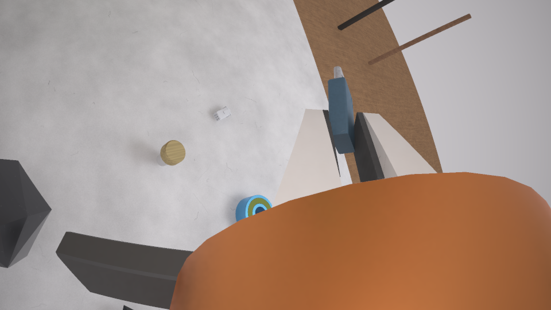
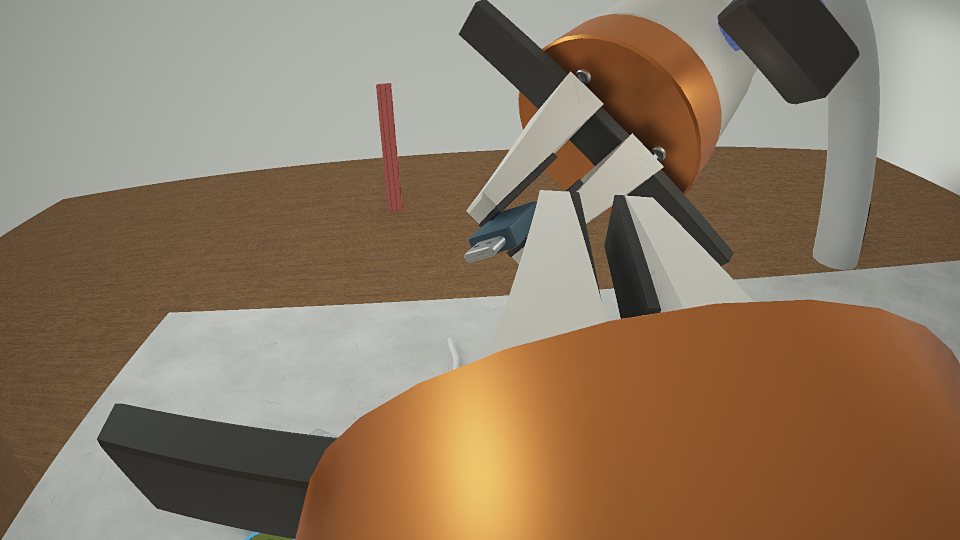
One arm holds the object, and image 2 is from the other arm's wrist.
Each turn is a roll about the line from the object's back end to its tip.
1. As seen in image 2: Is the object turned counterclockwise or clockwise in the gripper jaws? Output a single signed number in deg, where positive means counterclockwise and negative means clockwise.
-23.8
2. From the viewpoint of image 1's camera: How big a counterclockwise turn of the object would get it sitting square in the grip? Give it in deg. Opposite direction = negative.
-23.8
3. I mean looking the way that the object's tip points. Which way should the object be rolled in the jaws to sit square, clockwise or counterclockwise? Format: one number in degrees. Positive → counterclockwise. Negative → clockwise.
-23.8
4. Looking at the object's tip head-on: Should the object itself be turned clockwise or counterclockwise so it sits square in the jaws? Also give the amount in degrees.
Counterclockwise, 23.8°
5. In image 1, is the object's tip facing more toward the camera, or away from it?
Away
